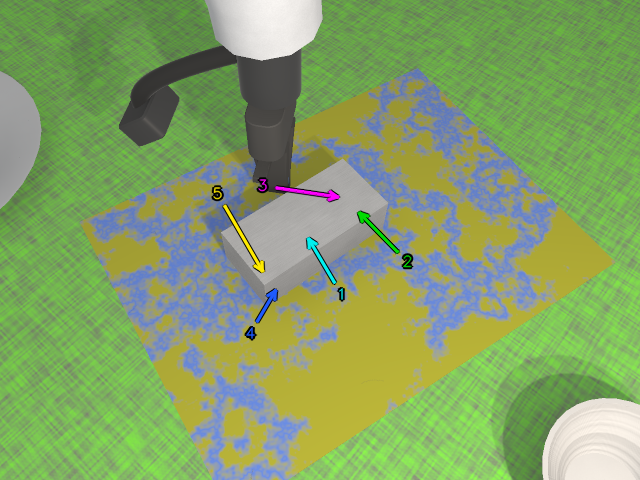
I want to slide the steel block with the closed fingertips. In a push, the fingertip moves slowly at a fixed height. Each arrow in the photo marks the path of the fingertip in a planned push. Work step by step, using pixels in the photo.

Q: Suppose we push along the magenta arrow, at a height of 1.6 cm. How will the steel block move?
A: Center of mass: (306, 230)
Path: (276, 187) to (337, 196)
Looking along the push, its line passes 4.1 cm left of the center of mass.
Pushing on the left turns it clockwise.
Answer: It slides, and turns clockwise by about 25° (seen from above).
